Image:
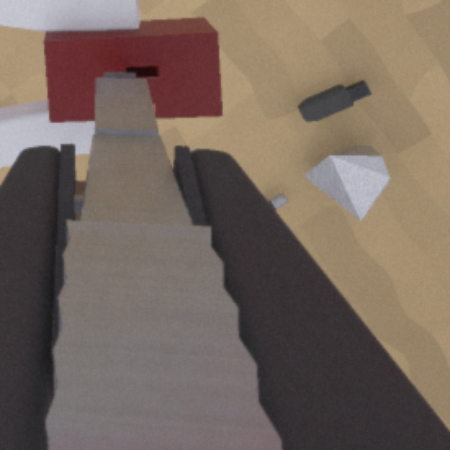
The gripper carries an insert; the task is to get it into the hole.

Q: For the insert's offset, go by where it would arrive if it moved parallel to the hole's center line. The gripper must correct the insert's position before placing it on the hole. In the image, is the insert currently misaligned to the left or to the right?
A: To the left

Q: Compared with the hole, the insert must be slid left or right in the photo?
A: Right

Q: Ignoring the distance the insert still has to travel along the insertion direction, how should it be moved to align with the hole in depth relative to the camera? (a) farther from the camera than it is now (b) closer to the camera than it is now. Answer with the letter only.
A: a

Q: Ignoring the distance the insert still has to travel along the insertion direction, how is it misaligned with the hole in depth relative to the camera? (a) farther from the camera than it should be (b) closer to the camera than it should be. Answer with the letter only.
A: b

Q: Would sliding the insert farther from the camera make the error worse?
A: No
